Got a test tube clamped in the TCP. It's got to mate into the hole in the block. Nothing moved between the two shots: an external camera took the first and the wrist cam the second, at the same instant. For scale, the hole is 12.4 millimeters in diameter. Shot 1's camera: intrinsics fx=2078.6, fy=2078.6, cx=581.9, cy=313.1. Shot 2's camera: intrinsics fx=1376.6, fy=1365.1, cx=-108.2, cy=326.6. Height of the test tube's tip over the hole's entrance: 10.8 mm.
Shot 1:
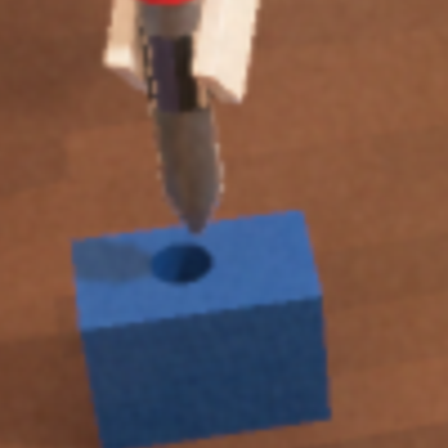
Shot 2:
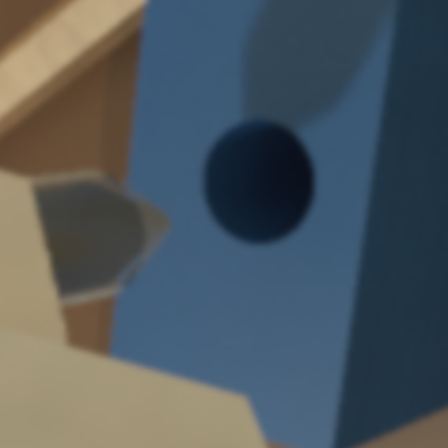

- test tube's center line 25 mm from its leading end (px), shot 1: (185, 130)
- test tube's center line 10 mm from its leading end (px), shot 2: (94, 234)
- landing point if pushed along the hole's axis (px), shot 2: (218, 214)
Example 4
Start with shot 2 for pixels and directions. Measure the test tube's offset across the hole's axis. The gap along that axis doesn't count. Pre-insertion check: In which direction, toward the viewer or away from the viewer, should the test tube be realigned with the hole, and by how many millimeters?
Toward the viewer, 4.8 mm
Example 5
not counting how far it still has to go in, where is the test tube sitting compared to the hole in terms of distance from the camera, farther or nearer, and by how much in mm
farther, 4.8 mm
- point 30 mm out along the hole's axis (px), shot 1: (165, 144)
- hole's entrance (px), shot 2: (257, 182)
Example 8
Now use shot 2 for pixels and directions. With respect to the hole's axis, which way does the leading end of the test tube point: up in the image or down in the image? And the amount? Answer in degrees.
0°
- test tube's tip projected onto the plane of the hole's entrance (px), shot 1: (203, 273)
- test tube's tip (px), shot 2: (157, 223)
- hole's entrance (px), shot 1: (181, 263)
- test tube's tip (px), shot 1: (197, 232)
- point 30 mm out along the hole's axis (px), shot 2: (70, 207)
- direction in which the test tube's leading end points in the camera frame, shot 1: [-0.03, 0.73, 0.68]
